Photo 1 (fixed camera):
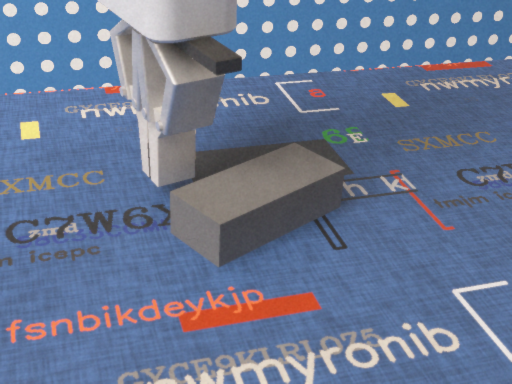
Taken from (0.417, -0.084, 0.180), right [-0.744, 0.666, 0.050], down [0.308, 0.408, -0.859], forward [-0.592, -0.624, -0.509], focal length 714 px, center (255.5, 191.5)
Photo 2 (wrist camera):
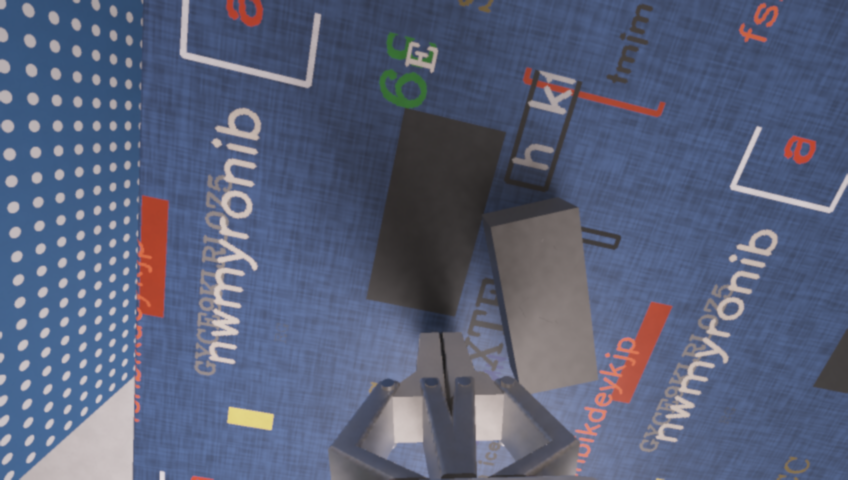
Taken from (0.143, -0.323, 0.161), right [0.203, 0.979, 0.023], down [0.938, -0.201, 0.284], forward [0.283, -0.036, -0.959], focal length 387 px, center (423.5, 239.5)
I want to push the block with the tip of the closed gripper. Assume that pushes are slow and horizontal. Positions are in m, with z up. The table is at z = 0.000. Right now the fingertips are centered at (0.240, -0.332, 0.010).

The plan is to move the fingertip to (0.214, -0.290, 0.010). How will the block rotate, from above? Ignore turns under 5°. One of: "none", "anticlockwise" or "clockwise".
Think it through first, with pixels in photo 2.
The push goes from (440, 351) to (526, 280).
In photo 2, it goes mostly right.
The center of mass is at (539, 297).
The push's line passes above the center of mass.
Pushing right, above the center of mass, turns it clockwise.
Answer: clockwise

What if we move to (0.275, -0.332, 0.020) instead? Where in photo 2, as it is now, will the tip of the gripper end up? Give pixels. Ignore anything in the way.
(457, 432)

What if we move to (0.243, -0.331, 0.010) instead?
(443, 355)

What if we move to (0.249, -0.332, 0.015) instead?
(445, 375)

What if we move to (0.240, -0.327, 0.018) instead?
(453, 360)
